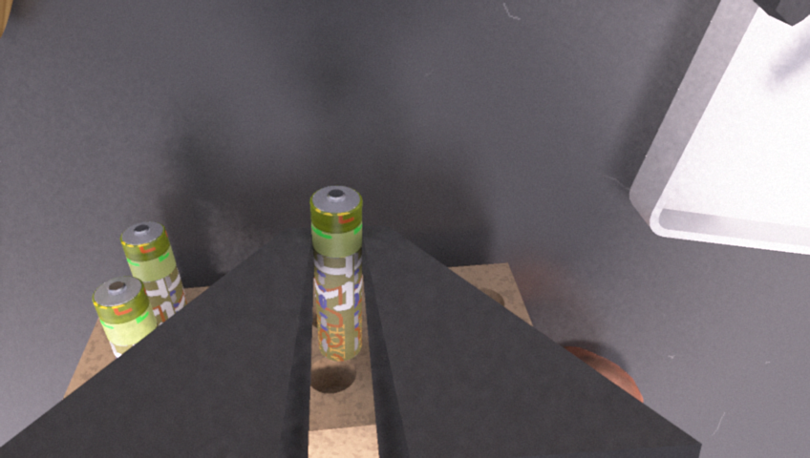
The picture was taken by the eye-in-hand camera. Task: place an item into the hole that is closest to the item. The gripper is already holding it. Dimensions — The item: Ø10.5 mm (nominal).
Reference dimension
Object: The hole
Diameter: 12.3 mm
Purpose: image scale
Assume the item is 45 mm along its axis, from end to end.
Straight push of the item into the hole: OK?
Not yet. Tilt the item's back end 3° left and 3° away from the camera, pivoting on its tip. Move the item 2.8 mm left and 1.8 mm toward the camera. Then slide it straight in.
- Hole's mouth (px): (332, 374)
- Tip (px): (340, 345)
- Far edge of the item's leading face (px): (338, 330)
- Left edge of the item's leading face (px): (319, 347)
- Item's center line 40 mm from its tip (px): (336, 214)
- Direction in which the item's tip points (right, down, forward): [-0.05, 0.79, 0.61]
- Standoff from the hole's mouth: 7.7 mm
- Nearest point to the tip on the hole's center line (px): (329, 352)
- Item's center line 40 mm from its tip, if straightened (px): (325, 210)
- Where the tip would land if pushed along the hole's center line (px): (342, 367)
